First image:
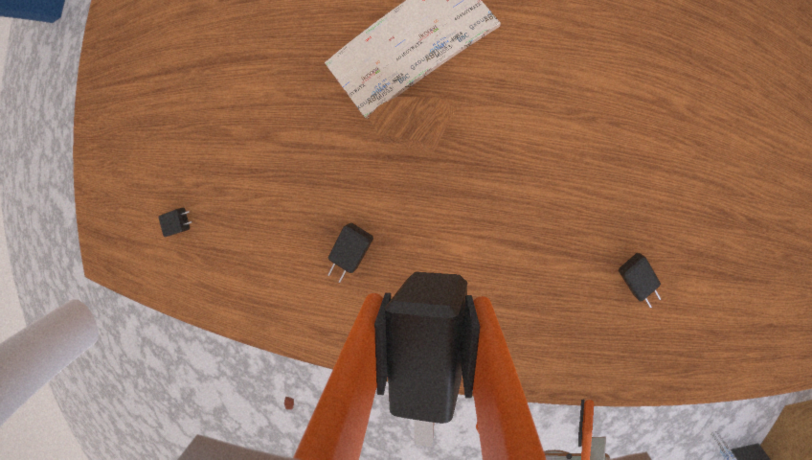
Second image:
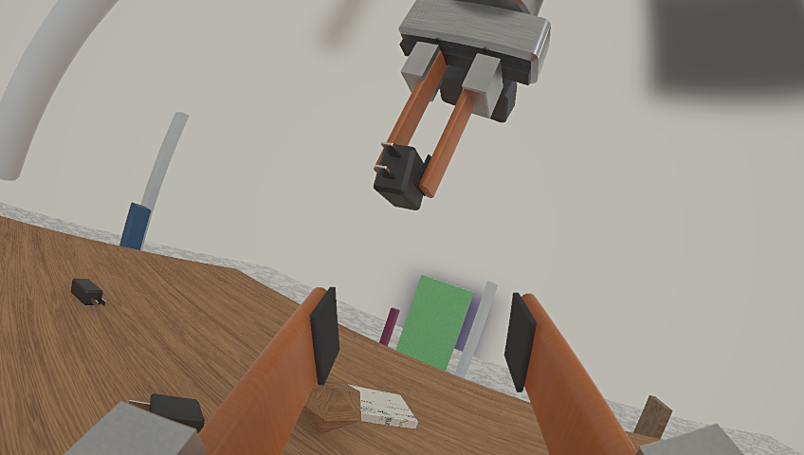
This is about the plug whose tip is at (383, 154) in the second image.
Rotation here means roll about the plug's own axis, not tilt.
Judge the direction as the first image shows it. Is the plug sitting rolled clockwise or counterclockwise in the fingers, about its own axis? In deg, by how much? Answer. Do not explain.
clockwise, 11 degrees
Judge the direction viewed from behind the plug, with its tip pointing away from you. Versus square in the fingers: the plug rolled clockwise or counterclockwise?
clockwise
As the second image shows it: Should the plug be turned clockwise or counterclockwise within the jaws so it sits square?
clockwise
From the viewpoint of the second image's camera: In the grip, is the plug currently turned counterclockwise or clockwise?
counterclockwise
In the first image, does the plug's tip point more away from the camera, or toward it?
away
